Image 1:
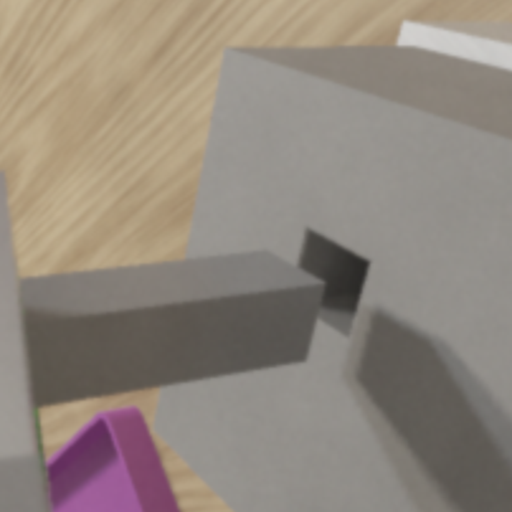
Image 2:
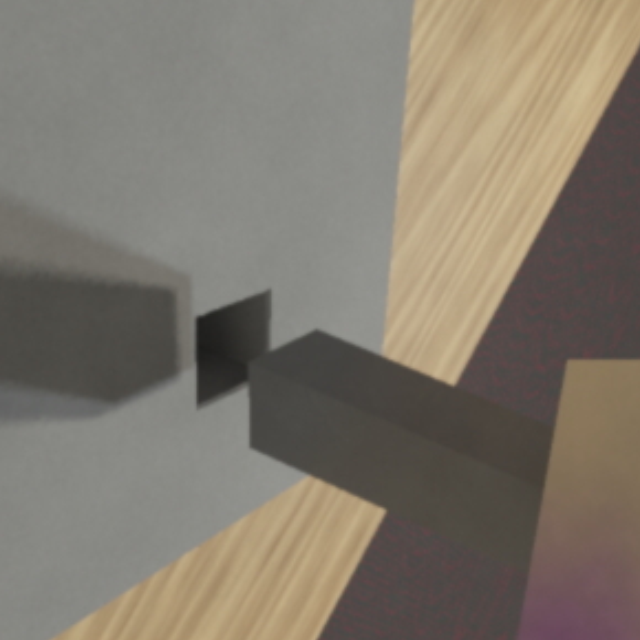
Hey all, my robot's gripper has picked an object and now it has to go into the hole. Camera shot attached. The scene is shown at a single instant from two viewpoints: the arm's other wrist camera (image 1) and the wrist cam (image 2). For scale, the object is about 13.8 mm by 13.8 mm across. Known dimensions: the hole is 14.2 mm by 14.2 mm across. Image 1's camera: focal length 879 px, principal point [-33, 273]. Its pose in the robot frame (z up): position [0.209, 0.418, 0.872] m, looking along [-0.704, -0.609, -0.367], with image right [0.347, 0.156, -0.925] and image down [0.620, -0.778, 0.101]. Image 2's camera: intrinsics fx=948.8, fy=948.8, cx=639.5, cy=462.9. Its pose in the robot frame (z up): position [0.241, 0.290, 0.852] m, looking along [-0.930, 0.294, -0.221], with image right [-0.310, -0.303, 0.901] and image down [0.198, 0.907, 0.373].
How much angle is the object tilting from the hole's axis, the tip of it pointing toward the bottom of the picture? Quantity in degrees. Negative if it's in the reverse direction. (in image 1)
0
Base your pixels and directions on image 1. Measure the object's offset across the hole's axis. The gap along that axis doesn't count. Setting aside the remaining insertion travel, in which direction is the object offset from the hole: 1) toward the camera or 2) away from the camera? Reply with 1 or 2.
1
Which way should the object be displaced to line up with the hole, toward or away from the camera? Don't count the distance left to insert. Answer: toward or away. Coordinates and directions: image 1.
away
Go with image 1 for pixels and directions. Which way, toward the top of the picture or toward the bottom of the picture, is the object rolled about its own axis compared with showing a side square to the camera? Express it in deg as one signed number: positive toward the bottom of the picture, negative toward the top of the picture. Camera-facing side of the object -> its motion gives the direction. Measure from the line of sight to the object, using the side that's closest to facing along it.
31
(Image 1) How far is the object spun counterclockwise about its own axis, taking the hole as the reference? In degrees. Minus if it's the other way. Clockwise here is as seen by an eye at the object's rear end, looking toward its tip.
1
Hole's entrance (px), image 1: [326, 283]
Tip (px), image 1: [286, 304]
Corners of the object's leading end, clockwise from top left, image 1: [266, 249], [325, 283], [306, 361], [250, 323]
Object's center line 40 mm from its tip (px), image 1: [70, 335]
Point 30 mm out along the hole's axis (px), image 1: [181, 303]
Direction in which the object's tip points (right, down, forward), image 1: [0.92, -0.10, 0.37]
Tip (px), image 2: [283, 387]
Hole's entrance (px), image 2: [234, 348]
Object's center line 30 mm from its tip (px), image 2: [464, 466]
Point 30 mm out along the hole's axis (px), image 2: [404, 421]
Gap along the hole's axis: 12.7 mm
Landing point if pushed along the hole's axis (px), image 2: [212, 356]
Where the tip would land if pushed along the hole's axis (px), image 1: [345, 296]
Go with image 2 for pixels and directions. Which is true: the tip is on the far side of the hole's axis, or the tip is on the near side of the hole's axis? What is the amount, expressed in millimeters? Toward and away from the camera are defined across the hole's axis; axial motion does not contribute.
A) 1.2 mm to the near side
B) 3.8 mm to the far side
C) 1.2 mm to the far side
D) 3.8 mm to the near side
D
